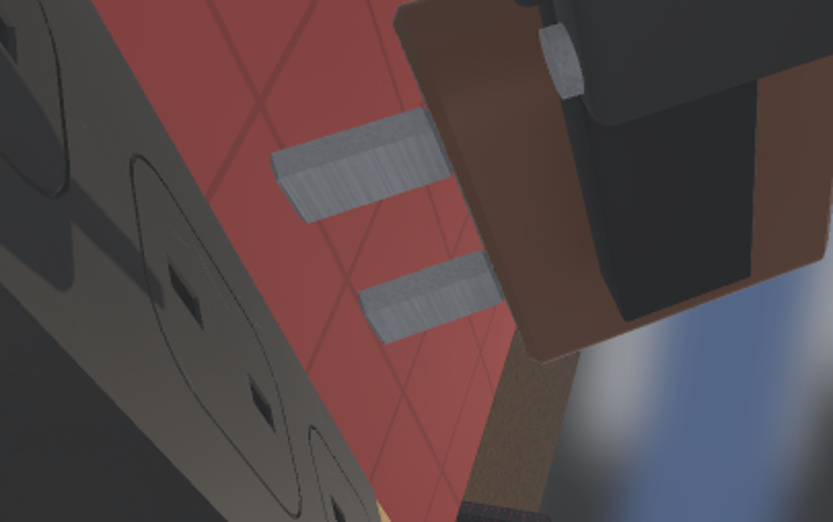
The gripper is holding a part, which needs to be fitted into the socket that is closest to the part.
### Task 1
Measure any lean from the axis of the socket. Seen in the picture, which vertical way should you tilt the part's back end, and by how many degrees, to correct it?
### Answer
Down, 6.4°
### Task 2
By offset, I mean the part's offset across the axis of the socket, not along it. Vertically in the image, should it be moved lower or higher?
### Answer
Lower
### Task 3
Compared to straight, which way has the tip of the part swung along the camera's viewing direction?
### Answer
Away from the camera
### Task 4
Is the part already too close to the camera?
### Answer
Yes
